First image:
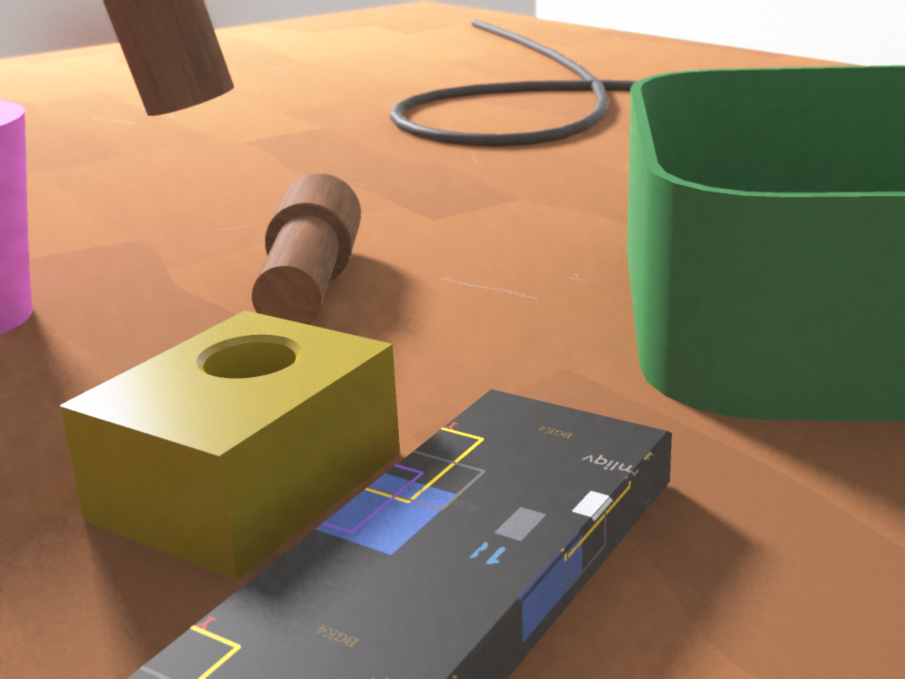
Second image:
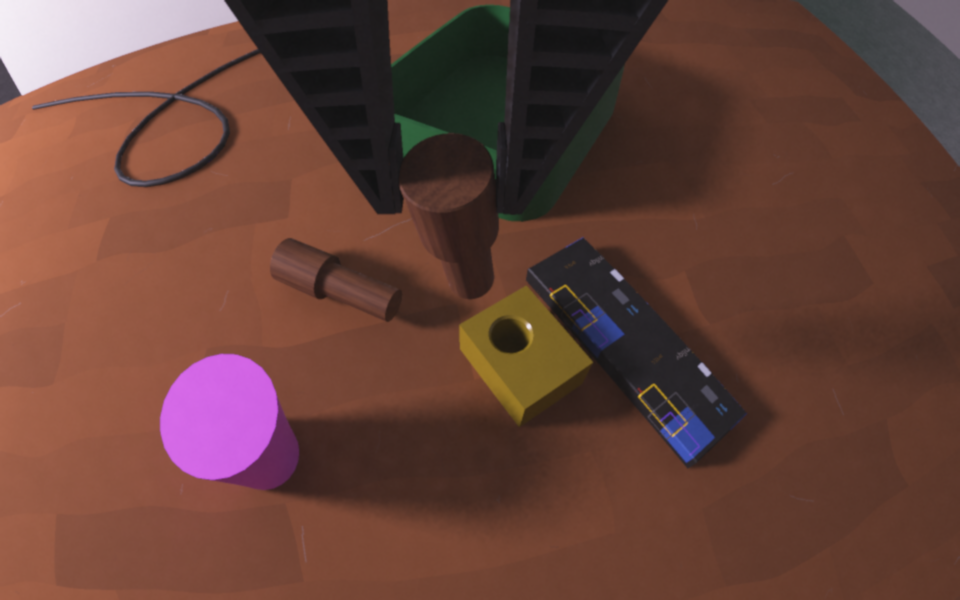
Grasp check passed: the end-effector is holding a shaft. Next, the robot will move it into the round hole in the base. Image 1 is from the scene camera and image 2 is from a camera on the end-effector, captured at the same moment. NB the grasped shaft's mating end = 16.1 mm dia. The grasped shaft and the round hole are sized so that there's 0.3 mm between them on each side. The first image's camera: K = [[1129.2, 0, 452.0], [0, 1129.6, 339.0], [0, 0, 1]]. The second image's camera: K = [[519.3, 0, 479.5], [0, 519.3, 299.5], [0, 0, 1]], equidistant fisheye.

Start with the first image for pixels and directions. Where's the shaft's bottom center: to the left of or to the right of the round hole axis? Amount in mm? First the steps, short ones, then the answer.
Bottom at (191, 100), round hole at (249, 355)
Gap along the axis ≈ 43.2 mm
Pushed straight in, it lands at (221, 324)
Its miss has a component of 23.4 px to the left
Scale that way ≈ 5.45 px/mm
Offset = 23.4 / 5.45 = 4.3 mm
Final answer: left, 4.3 mm

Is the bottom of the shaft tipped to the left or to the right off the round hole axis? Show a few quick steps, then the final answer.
Bottom at (191, 100)
10 mm back along its center line: (170, 45)
If it were straight, that would be at (183, 43)
The difference has a component of 13.0 px to the left
At about 5.88 px/mm, that's 13.0 / 5.88 = 2.2 mm
Its upper end leans asin(2.2 / 10) = 13° that way, so its bottom points to the right
Final answer: right

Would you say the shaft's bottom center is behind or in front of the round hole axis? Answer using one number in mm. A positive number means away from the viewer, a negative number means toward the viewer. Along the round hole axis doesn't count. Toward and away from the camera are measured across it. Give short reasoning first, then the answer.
The first image: bottom at (191, 100), round hole at (249, 355)
The second image: bottom at (471, 277), round hole at (510, 334)
Let g be the gap along the axis, d the offset away from the first image's camera, and s the offset to the right in the first image
s ≈ -4.3 mm
In the first image it looks 46.2 mm out along the axis: 0.91 g + 0.41 d = 46.2
In the second image it looks -16.6 mm across the axis (right is positive): -1.0 d + 0.01 s = -16.6
Solving: g = 43.3 mm, d = 16.6 mm
Final answer: +16.6

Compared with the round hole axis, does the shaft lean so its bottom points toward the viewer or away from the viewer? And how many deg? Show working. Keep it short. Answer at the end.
If it were straight, the shaft would be seen about 79° from end-on
It's seen about 83° from end-on
Its upper end leans 83 - 79 = 4° away from the viewer, so its bottom points toward the viewer
Final answer: toward, 4°
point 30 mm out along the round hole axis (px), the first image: (228, 195)
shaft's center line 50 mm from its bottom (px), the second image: (453, 203)
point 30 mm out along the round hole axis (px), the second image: (516, 295)
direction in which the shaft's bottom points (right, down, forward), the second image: [0.08, 0.34, 0.94]
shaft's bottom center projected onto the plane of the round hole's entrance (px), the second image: (470, 336)
